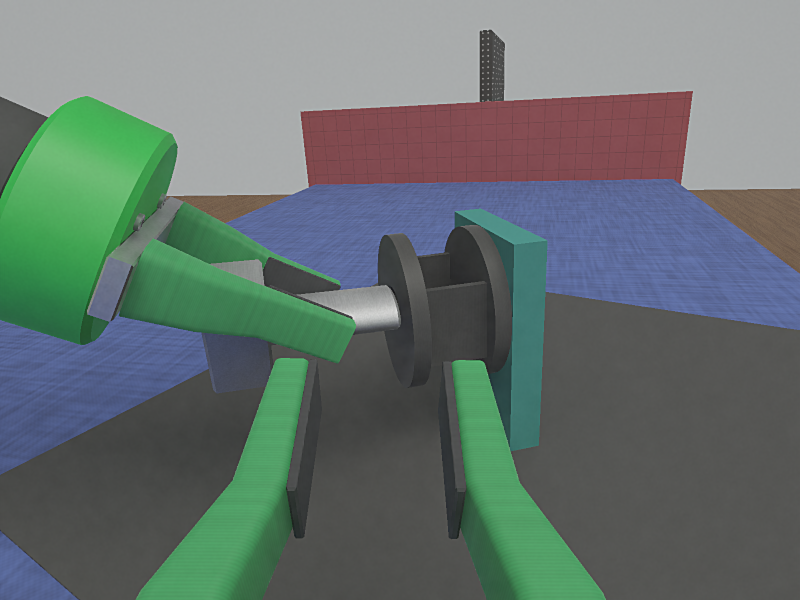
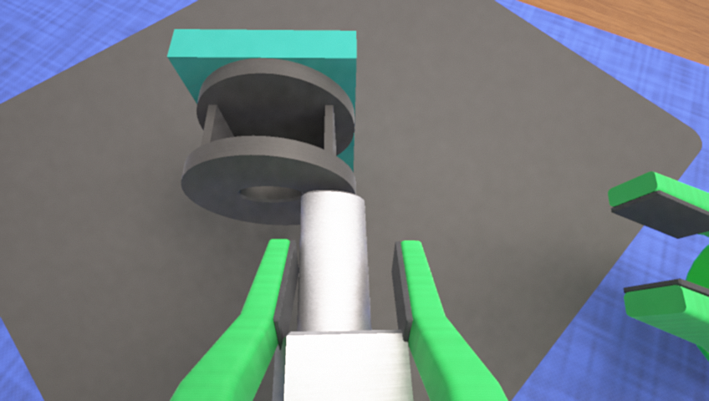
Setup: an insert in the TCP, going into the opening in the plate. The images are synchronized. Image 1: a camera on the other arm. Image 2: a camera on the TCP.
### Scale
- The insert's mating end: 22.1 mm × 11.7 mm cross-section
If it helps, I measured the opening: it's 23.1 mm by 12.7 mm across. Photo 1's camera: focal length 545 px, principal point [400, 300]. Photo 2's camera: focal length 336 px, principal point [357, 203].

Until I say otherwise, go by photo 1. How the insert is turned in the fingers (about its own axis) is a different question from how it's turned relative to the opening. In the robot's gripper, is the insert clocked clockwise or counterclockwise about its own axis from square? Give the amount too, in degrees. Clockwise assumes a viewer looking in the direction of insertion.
15.9 degrees clockwise

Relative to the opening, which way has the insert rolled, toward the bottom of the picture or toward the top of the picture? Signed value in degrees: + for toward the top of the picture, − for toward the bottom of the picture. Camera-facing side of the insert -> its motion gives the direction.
-16.0

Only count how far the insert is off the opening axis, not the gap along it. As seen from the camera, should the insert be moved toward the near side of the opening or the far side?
far
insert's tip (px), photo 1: [393, 306]
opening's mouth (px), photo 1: [393, 304]
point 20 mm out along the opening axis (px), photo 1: [345, 311]
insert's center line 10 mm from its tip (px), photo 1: [366, 309]
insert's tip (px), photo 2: [333, 197]
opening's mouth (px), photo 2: [270, 194]
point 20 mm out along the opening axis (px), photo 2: [266, 247]
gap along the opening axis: 4.9 mm
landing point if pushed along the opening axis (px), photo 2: [333, 184]
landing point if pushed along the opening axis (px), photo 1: [407, 304]

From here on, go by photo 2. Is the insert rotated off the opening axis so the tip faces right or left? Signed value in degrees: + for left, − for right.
1.0

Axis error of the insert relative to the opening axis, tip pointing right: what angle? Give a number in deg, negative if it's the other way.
-1.0
